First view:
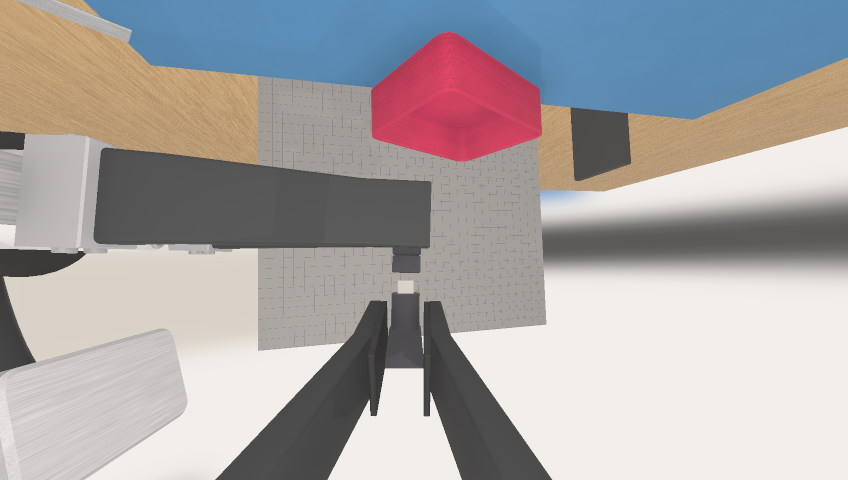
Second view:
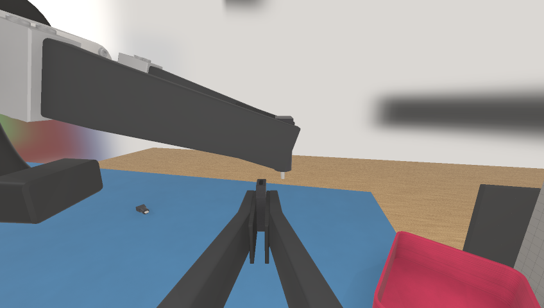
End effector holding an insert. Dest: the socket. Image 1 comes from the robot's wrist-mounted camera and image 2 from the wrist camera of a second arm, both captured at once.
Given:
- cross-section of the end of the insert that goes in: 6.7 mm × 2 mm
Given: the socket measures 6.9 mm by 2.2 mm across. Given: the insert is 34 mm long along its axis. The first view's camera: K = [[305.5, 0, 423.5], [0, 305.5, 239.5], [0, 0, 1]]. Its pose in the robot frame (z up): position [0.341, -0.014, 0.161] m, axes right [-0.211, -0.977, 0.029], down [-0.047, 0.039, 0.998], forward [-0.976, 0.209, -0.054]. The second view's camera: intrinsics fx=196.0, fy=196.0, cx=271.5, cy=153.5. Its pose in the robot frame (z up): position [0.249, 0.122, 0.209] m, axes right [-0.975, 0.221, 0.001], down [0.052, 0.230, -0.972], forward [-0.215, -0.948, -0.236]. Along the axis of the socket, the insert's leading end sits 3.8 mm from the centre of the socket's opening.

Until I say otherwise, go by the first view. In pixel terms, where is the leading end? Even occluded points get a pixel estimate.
(405, 280)
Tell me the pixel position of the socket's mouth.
(406, 272)
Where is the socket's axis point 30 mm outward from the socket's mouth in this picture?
(404, 355)
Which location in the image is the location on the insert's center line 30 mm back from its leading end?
(404, 354)
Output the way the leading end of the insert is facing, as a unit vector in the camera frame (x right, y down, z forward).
[0.01, -1.00, 0.05]
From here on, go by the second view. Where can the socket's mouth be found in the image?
(261, 182)
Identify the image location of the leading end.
(282, 176)
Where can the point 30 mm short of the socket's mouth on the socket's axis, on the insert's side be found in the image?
(260, 131)
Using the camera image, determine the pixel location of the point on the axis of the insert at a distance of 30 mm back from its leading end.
(283, 124)
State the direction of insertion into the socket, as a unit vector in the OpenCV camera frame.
[0.00, 0.96, 0.29]
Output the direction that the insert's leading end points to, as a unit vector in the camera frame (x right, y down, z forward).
[0.00, 0.96, 0.27]
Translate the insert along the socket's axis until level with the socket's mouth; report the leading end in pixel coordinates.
(282, 182)
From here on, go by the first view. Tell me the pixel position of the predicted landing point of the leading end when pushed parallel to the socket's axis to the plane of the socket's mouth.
(406, 270)
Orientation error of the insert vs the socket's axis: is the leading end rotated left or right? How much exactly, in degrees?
left, 1°
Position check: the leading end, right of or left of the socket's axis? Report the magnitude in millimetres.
0 mm
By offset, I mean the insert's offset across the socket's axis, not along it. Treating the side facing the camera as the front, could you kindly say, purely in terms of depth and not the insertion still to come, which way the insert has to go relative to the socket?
Toward the front
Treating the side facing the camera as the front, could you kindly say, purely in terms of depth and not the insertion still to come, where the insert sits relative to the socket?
Behind it
